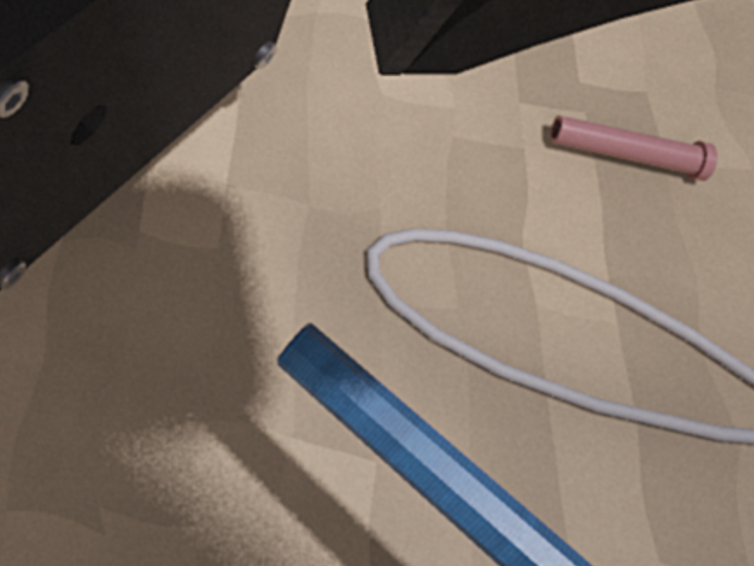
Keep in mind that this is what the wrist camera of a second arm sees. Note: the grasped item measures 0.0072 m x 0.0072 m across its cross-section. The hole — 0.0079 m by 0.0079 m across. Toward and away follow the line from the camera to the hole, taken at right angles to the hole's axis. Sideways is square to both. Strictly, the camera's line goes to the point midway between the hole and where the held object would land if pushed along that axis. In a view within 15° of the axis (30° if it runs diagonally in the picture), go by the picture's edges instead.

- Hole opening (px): [88, 125]
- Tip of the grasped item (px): [292, 341]
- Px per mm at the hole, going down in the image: 6.3
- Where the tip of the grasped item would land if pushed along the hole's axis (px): [75, 149]
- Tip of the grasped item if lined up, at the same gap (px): [311, 316]
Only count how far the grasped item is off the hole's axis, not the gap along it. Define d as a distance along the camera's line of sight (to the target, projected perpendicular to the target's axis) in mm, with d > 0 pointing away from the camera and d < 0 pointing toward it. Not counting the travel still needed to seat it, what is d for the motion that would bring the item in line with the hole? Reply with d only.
-2.6
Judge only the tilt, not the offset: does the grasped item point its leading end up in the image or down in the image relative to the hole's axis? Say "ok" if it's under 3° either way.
ok
